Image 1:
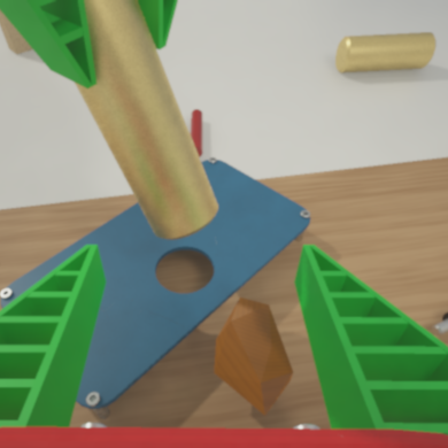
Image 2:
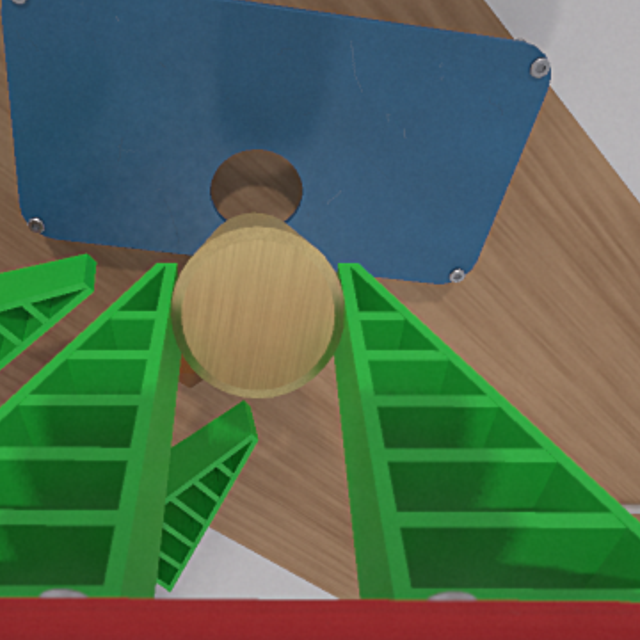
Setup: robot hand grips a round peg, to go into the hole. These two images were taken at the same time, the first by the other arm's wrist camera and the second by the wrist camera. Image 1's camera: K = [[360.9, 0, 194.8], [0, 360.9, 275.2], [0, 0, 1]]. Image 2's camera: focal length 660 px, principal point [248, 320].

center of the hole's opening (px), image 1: [184, 268]
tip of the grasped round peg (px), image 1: [187, 222]
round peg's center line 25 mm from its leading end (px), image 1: [162, 167]
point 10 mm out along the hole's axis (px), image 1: [183, 256]
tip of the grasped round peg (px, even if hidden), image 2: [254, 264]
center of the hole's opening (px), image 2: [256, 193]
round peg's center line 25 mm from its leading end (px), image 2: [255, 275]
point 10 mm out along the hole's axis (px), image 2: [256, 208]
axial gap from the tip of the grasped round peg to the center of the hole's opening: 35.7 mm
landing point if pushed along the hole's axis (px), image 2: [254, 203]
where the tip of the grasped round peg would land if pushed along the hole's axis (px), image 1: [190, 273]
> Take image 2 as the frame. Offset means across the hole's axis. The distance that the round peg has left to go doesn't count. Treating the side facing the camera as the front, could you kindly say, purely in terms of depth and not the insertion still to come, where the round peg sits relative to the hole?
Behind it
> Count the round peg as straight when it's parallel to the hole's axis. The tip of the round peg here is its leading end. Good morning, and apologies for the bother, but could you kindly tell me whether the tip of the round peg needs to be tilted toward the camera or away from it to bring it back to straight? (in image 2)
Toward
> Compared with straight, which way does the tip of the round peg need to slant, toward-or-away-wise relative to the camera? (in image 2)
Toward the camera
